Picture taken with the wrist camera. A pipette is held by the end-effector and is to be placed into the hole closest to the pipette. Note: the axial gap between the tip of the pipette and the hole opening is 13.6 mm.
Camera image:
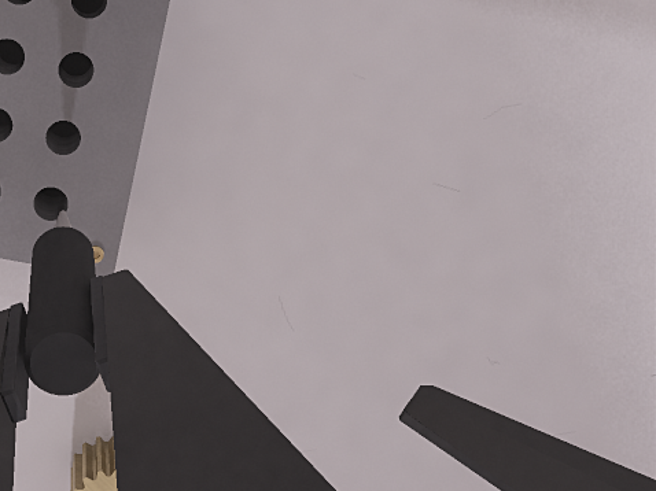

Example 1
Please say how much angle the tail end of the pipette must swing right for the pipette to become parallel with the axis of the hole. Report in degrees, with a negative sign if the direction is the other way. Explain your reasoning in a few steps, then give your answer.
Tip at (62, 213)
50 mm back along its center line: (63, 299)
If it were straight, that would be at (59, 278)
The difference has a component of 3.9 px right
At about 5.49 px/mm, that's 3.9 / 5.49 = 0.7 mm
Its tail end leans asin(0.7 / 50) = 1° that way, so its tip points left
=> -1

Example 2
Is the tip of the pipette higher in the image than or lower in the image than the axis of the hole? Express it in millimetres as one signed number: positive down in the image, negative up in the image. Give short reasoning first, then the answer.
Tip at (62, 213), hole at (50, 203)
Gap along the axis ≈ 13.6 mm
Pushed straight in, it lands at (63, 200)
Its miss has a component of 3.4 px up in the image
Scale that way ≈ 4.01 px/mm
Offset = 3.4 / 4.01 = 0.8 mm
=> -0.8

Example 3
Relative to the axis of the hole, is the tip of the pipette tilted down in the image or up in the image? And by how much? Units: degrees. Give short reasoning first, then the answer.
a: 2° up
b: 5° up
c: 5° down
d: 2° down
Tip at (62, 213)
50 mm back along its center line: (63, 299)
If it were straight, that would be at (59, 278)
The difference has a component of 20.9 px down in the image
At about 5.24 px/mm, that's 20.9 / 5.24 = 4.0 mm
Its tail end leans asin(4.0 / 50) = 5° that way, so its tip points up in the image
=> b

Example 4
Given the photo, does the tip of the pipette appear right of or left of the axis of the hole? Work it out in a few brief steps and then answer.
Tip at (62, 213), hole at (50, 203)
Gap along the axis ≈ 13.6 mm
Pushed straight in, it lands at (63, 200)
Its miss has a component of 12.8 px right
Scale that way ≈ 4.12 px/mm
Offset = 12.8 / 4.12 = 3.1 mm
=> right

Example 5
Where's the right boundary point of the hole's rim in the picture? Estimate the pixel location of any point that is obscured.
(68, 203)

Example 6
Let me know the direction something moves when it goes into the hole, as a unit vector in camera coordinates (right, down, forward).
[-0.03, -0.21, 0.98]

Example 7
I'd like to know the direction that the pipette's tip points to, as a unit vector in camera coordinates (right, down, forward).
[-0.04, -0.29, 0.96]
